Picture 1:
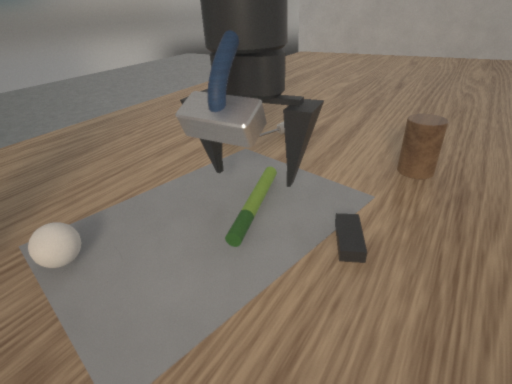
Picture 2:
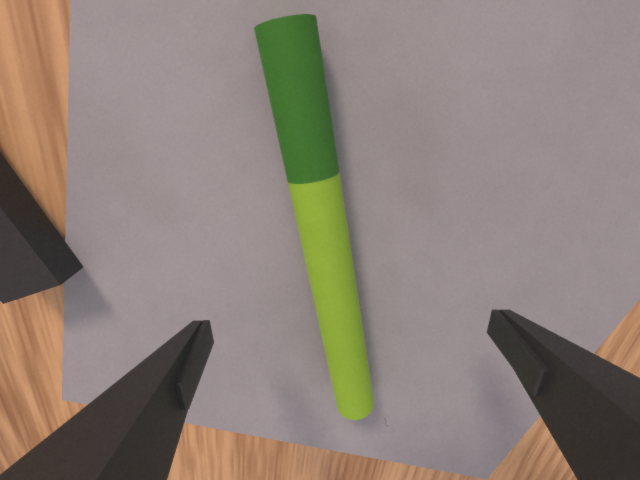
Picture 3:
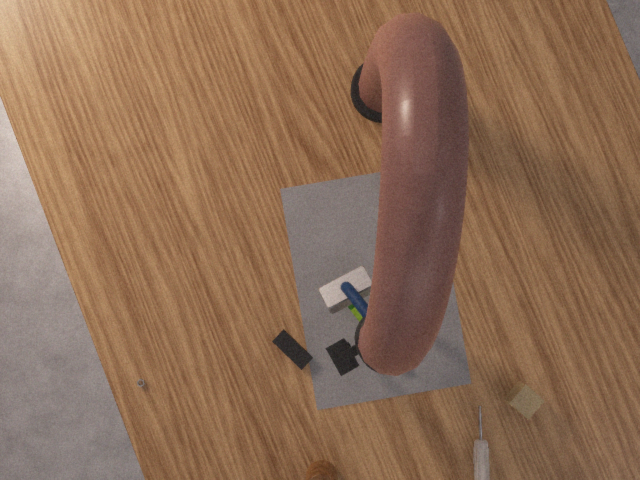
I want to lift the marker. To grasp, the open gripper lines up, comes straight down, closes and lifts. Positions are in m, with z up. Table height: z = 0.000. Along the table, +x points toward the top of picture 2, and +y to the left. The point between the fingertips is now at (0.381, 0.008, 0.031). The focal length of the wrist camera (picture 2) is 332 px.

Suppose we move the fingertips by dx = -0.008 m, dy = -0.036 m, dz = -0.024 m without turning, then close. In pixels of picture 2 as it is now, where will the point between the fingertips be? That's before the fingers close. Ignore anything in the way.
(439, 297)

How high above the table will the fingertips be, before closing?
0.006 m

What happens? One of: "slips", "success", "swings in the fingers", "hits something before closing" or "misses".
hits something before closing

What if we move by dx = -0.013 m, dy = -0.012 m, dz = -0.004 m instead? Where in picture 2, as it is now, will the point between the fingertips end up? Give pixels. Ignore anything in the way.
(384, 347)

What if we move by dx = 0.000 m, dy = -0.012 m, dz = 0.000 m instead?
(391, 324)

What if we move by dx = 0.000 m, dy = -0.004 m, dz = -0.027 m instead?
(354, 277)

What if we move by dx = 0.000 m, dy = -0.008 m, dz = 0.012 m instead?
(386, 355)

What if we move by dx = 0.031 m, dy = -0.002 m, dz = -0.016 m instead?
(354, 206)

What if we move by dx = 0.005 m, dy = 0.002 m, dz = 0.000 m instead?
(345, 311)

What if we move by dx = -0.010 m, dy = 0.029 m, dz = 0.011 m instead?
(248, 383)

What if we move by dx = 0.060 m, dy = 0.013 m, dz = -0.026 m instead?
(302, 100)
